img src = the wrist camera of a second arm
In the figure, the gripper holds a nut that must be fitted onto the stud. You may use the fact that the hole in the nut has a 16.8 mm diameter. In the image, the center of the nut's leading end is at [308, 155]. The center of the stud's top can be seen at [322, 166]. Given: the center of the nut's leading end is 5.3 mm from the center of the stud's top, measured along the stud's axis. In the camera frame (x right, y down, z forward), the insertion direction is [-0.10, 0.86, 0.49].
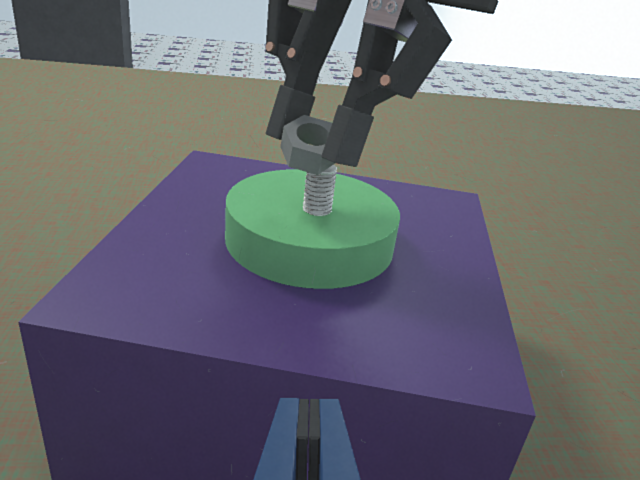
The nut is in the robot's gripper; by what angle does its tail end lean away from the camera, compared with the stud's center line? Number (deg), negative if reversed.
-20
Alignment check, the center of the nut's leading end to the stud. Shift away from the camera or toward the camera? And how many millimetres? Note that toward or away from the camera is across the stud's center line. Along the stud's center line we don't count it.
Toward, 0.2 mm
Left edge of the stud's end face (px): [307, 164]
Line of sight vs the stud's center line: 68°
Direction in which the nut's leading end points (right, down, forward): [-0.19, 0.63, 0.76]
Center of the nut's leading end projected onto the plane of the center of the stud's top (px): [307, 164]
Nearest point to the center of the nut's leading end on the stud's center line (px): [323, 156]
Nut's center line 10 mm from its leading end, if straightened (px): [310, 136]
